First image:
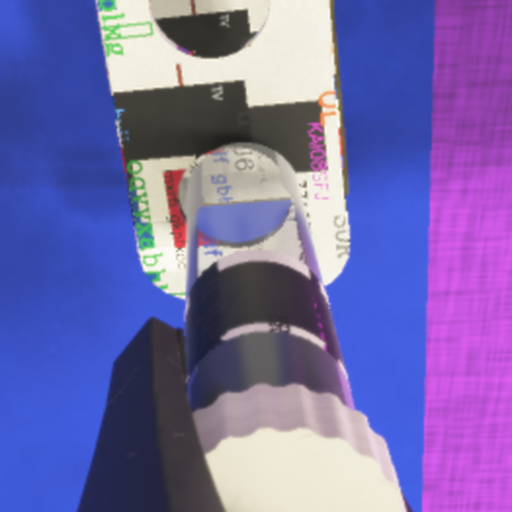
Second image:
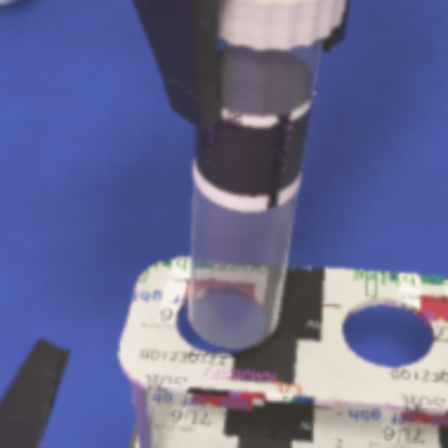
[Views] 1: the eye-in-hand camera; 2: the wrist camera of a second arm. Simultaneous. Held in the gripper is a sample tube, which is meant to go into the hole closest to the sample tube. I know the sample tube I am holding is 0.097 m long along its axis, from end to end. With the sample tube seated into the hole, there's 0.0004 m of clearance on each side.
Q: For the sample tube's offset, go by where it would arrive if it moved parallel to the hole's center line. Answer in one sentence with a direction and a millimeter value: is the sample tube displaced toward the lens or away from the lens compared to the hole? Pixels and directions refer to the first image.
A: It is displaced 3.7 mm toward the lens.
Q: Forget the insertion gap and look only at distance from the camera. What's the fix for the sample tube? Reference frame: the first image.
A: Move it away from the camera.
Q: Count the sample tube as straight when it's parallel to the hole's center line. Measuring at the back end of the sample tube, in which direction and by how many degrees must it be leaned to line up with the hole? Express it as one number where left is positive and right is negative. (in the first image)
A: +3.3°
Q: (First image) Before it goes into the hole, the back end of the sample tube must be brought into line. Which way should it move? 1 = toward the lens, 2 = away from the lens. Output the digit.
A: 2
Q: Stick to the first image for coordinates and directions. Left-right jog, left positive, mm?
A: 1.7 mm
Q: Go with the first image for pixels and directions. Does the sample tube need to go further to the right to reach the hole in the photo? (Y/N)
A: N
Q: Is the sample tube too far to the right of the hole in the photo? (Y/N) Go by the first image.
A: Y
